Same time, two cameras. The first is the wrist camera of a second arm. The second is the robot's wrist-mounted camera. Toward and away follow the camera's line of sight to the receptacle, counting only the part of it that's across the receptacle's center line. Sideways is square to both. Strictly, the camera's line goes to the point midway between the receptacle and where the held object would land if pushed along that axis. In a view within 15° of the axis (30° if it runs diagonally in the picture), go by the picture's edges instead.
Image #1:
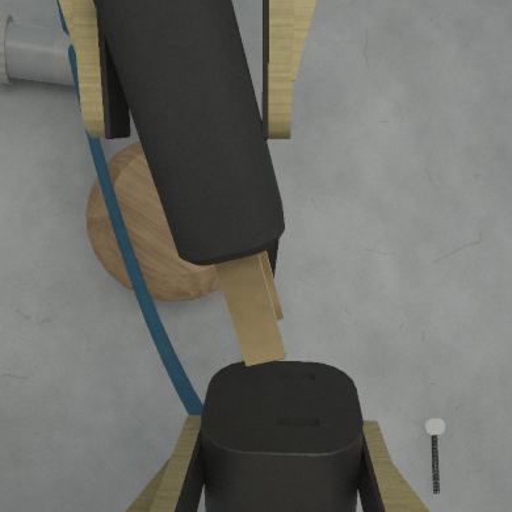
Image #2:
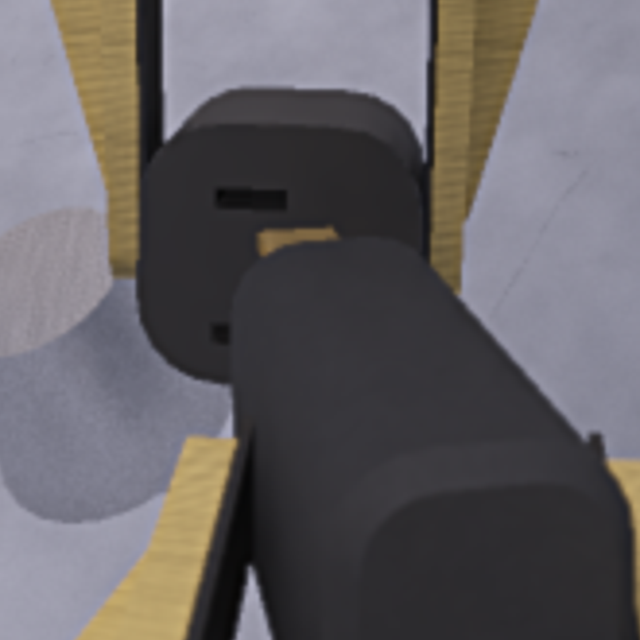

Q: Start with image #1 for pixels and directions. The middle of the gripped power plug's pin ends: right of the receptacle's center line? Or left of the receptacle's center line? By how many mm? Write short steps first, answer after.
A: Tip at [266, 340], receptacle at [297, 397]
Gap along the axis ≈ 10.9 mm
Pushed straight in, it lands at [266, 394]
Its miss has a component of 30.8 px left
Scale that way ≈ 5.79 px/mm
Offset = 30.8 / 5.79 = 5.3 mm
=> 5.3 mm left

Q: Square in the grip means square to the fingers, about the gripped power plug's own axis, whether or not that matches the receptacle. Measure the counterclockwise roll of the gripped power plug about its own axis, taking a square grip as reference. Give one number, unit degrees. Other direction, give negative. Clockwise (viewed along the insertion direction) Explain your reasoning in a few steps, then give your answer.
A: Across its tip, its midline runs from [248, 344] to [285, 336]
Square in the fingers, that would run from [248, 343] to [285, 336]
So it's rolled about 2° counterclockwise
=> 2

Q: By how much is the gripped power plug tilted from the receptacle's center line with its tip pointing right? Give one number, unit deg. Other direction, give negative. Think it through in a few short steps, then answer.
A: Tip at [266, 340]
50 mm back along its center line: [175, 21]
If it were straight, that would be at [267, 8]
The difference has a component of 92.8 px left
At about 7.54 px/mm, that's 92.8 / 7.54 = 12.3 mm
Its rear end leans asin(12.3 / 50) = 14° that way, so its tip points right
=> 14

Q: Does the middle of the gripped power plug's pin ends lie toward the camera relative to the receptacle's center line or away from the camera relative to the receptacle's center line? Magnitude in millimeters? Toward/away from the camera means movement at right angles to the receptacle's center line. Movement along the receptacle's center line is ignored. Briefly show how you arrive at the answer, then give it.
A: Image #1: tip at [266, 340], receptacle at [297, 397]
Image #2: tip at [295, 311], receptacle at [249, 267]
Let g be the gap along the axis, d the offset away from image #1's camera, and s the offset to the right in image #1
s ≈ -5.3 mm
In image #1 it looks 8.8 mm out along the axis: 0.8 g + 0.6 d + 0.02 s = 8.8
In image #2 it looks 1.7 mm out along the axis: 0.3 g + 0.88 d + 0.36 s = 1.7
Solving: g = 10.8 mm, d = 0.4 mm
=> 0.4 mm away

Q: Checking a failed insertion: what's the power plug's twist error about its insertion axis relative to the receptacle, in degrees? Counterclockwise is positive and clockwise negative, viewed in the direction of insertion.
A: 2°

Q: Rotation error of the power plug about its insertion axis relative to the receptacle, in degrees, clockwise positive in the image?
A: -2

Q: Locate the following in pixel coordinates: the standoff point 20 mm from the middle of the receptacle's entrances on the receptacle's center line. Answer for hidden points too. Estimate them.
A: [300, 292]

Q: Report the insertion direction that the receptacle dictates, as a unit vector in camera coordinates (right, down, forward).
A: [0.00, 0.93, 0.36]

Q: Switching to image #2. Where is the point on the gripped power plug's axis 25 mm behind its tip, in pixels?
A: [351, 421]

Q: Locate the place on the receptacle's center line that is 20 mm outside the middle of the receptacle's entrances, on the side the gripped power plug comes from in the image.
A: [218, 337]

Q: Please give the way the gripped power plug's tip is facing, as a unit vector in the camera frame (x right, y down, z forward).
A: [-0.18, -0.05, 0.98]

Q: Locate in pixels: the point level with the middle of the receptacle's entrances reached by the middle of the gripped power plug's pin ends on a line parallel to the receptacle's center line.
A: [306, 274]

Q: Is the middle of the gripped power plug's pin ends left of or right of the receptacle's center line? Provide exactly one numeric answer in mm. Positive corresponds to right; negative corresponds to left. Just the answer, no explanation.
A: 5.2
